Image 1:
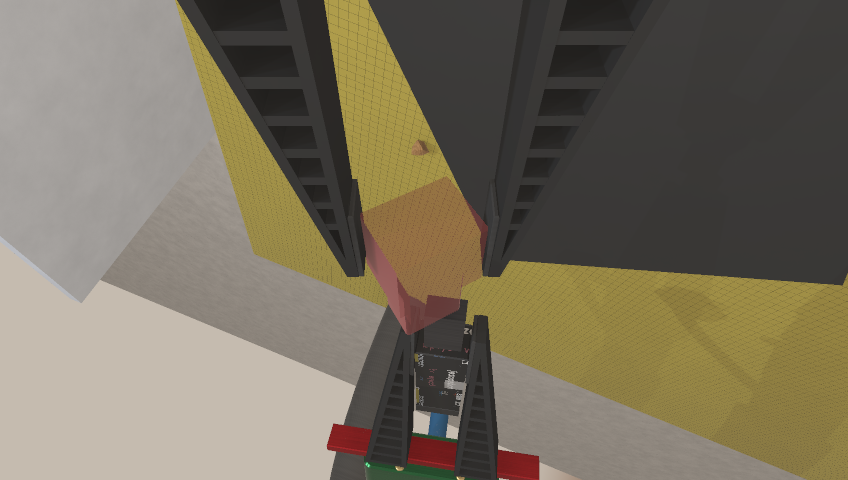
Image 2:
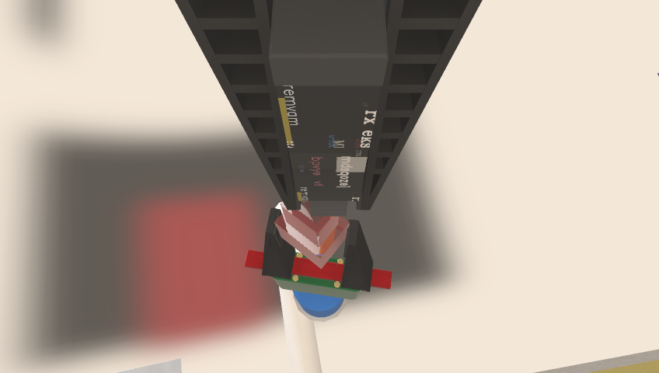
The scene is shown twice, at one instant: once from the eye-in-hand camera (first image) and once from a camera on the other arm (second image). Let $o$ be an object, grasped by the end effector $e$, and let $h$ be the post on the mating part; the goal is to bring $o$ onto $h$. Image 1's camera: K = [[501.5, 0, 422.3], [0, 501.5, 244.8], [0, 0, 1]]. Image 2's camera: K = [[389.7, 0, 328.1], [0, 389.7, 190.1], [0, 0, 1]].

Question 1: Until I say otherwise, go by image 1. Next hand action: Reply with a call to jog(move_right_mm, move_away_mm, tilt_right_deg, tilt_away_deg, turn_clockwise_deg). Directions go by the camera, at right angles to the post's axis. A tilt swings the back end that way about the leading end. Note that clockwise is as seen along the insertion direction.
jog(8.6, 0.2, 0, 0, 38)
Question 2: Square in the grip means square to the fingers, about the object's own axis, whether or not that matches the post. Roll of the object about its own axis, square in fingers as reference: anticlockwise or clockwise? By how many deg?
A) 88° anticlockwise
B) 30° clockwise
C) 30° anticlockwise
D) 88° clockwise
C
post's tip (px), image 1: (446, 308)
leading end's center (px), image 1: (423, 305)
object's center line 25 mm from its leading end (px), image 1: (423, 269)
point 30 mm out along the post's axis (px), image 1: (449, 264)
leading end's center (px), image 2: (309, 205)
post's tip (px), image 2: (328, 206)
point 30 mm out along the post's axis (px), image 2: (328, 226)
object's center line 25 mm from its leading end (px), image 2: (311, 222)
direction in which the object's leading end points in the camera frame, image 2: [0.00, -0.38, -0.92]
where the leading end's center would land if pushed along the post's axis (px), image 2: (309, 204)
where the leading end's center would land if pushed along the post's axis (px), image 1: (423, 307)
